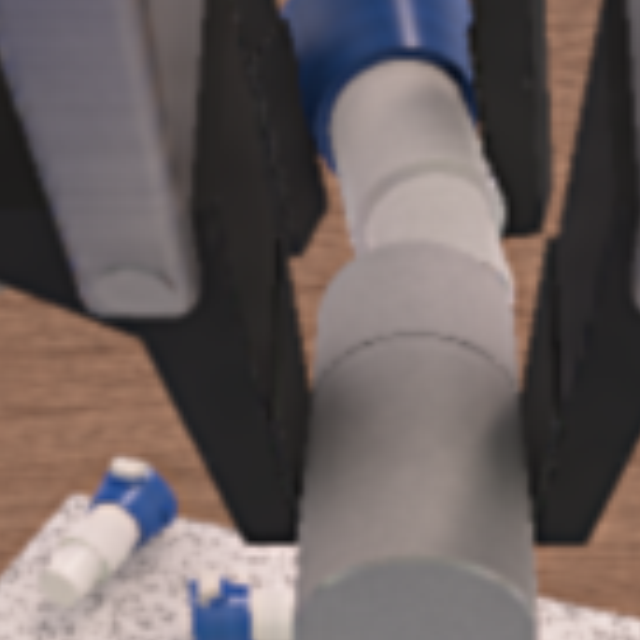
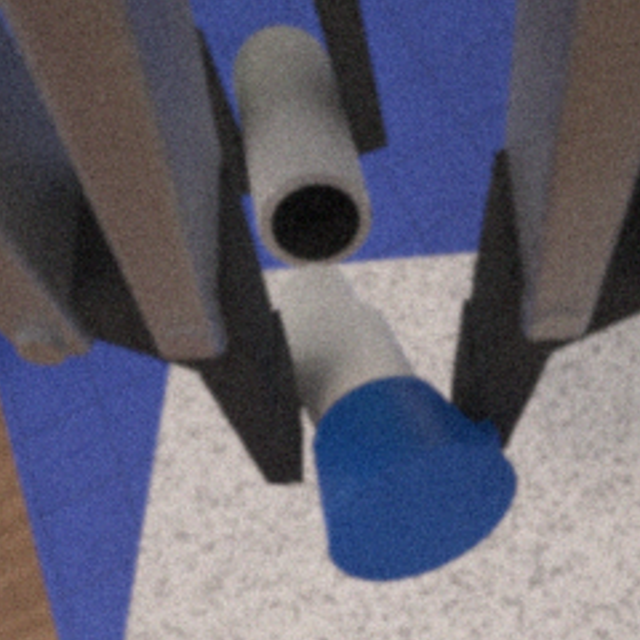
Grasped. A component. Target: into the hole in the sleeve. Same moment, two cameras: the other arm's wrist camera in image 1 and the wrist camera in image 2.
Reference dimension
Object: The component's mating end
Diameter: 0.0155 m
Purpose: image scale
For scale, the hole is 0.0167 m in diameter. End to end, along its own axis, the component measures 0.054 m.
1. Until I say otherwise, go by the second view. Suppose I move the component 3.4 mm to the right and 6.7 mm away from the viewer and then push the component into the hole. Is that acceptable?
Not yet. That move goes the wrong way. Tilt the component's rear end 10 degrees to the left and 9 degrees away from the viewer, pivoting on its leading end. Shift the component 3.4 mm to the right and 6.7 mm toward the viewer. Then guide it straight in.
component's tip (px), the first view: [452, 309]
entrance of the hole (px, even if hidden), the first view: [415, 325]
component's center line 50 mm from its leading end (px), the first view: [379, 64]
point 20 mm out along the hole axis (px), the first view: [415, 224]
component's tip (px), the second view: [314, 301]
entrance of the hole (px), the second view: [316, 224]
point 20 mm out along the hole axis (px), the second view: [334, 304]
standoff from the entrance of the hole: 11.8 mm
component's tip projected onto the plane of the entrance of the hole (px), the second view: [304, 256]
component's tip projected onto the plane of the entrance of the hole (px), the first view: [454, 371]
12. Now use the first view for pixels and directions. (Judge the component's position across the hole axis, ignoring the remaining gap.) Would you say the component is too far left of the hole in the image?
No
